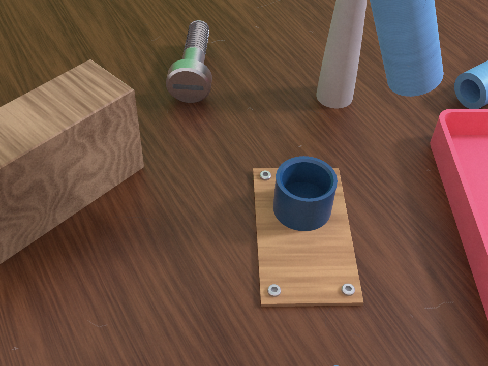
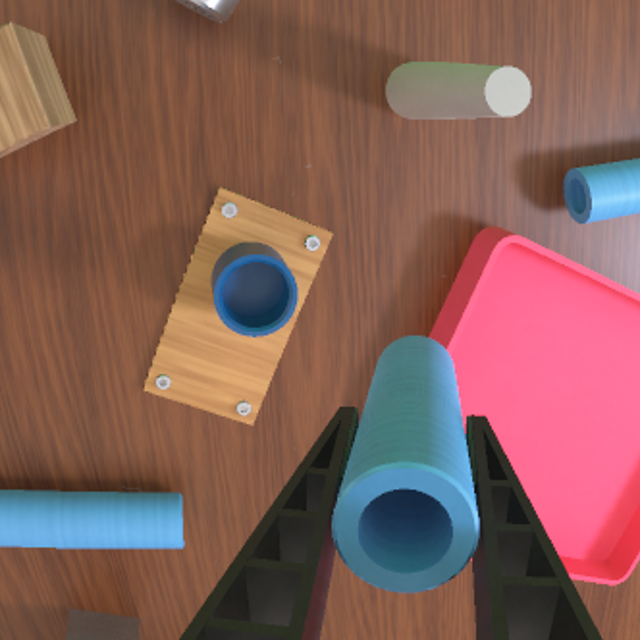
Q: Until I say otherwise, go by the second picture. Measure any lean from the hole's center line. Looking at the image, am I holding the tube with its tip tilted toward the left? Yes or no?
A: No
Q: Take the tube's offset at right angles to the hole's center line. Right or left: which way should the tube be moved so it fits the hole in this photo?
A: left
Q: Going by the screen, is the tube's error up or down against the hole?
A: The error is down on the screen.
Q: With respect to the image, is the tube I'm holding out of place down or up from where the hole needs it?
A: down
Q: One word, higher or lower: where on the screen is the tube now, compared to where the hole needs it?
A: lower
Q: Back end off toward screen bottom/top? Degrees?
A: Toward screen top, 9°
